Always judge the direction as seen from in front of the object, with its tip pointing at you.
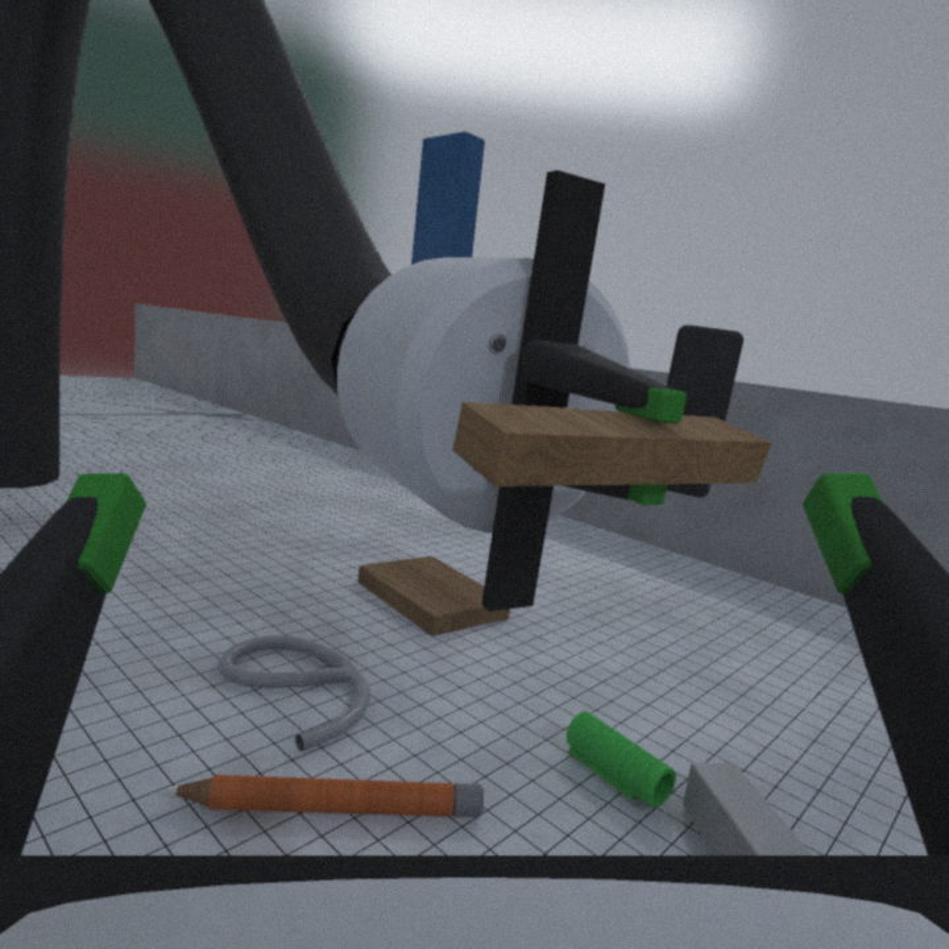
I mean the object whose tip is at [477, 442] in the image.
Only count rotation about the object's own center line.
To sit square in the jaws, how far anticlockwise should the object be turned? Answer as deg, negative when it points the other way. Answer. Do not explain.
8
